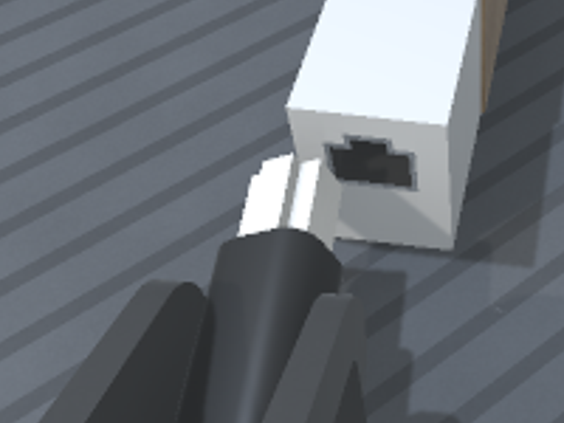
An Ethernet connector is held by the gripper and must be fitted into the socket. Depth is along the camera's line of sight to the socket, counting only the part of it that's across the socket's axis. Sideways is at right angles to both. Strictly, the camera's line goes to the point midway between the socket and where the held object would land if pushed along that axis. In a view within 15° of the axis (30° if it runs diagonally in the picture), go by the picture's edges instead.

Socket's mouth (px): (371, 167)
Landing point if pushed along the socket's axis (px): (305, 157)
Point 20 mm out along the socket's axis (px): (342, 270)
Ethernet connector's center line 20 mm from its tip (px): (276, 288)
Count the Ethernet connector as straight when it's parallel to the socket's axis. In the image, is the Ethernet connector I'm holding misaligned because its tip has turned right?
No
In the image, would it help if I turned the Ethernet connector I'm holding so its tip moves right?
Yes
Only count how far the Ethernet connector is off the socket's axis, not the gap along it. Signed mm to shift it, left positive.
-9.9 mm
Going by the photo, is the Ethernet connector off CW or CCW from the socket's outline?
It's off 22° CCW.
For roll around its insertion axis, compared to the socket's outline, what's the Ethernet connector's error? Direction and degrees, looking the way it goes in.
Counterclockwise 22°
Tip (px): (298, 180)
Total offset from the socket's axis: 10.2 mm
